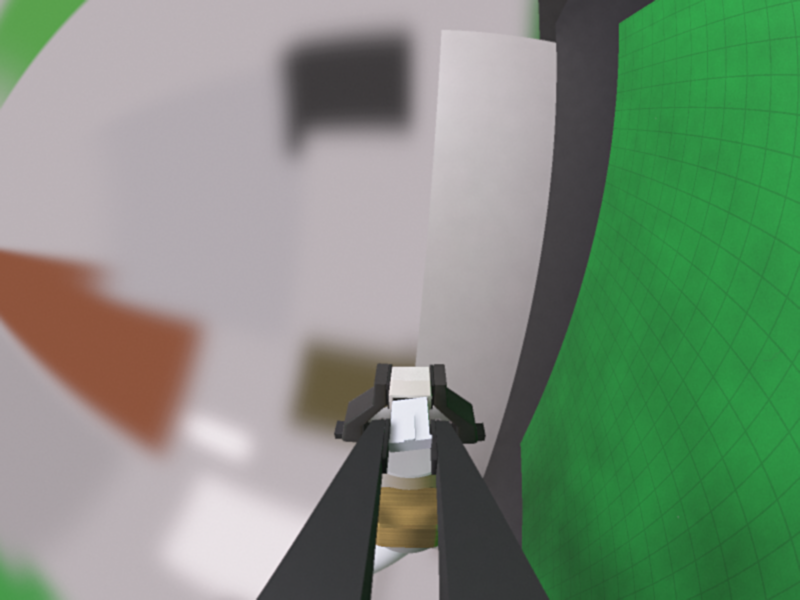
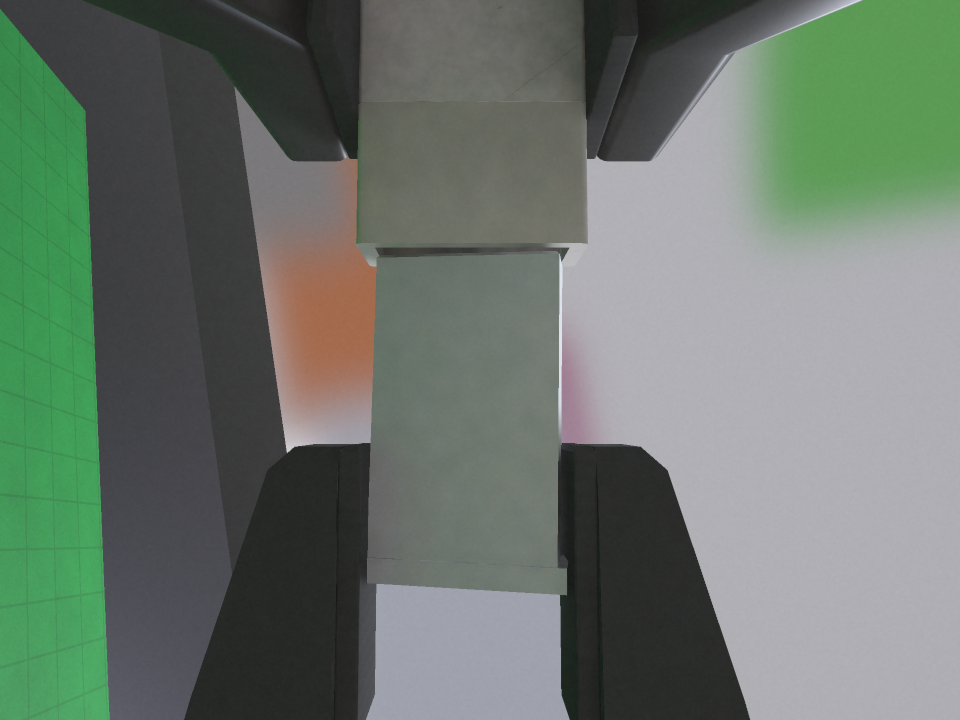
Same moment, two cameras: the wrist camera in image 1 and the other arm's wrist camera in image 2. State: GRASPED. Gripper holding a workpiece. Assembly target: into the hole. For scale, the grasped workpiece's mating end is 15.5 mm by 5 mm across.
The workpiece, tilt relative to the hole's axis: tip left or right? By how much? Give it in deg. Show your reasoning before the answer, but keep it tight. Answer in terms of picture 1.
Tip at [410, 403]
20 mm back along its center line: [410, 433]
If it were straight, that would be at [409, 433]
The difference has a component of 0.9 px right
At about 2.48 px/mm, that's 0.9 / 2.48 = 0.4 mm
Its back end leans asin(0.4 / 20) = 1° that way, so its tip points left
Answer: left, 1 degree
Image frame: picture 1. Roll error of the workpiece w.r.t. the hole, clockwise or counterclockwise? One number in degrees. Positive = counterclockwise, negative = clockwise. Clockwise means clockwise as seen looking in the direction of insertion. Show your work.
Across its tip, its midline runs from [393, 405] to [427, 400]
Matched to the hole, that would run from [393, 402] to [427, 402]
So it's rolled about 10° counterclockwise
Answer: 10
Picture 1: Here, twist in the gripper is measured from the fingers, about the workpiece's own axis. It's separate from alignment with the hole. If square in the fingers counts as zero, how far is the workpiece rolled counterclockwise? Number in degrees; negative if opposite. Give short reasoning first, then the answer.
Across its tip, its midline runs from [393, 405] to [427, 400]
Square in the fingers, that would run from [393, 402] to [427, 402]
So it's rolled about 10° counterclockwise
Answer: 10
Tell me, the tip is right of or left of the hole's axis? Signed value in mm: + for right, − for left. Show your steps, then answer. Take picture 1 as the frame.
Tip at [410, 403], hole at [410, 402]
Gap along the axis ≈ 0.3 mm
Pushed straight in, it lands at [410, 402]
Its miss has a component of 0.2 px right
Scale that way ≈ 2.2 px/mm
Offset = 0.2 / 2.2 = 0.1 mm
Answer: 0.1
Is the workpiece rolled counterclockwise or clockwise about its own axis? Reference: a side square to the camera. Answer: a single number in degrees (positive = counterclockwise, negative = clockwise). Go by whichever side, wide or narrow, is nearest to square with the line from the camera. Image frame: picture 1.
9
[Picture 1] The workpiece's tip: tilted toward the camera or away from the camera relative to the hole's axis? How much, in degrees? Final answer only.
0 degrees
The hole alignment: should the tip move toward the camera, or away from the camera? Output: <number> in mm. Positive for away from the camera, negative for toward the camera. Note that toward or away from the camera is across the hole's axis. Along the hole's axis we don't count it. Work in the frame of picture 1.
0.0
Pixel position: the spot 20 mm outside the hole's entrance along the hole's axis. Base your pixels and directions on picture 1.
[409, 432]
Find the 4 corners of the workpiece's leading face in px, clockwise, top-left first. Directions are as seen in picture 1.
[392, 400], [426, 396], [427, 404], [394, 409]
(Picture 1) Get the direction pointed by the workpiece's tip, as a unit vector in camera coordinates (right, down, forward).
[0.02, -0.35, 0.93]
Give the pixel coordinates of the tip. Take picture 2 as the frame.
[471, 259]
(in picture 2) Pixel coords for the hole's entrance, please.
[472, 255]
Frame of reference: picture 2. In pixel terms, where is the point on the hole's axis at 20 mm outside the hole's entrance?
[472, 489]
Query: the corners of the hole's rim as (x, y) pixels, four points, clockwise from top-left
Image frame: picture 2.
[374, 247], [569, 247], [561, 263], [383, 263]
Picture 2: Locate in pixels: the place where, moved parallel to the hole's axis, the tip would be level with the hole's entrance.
[471, 255]
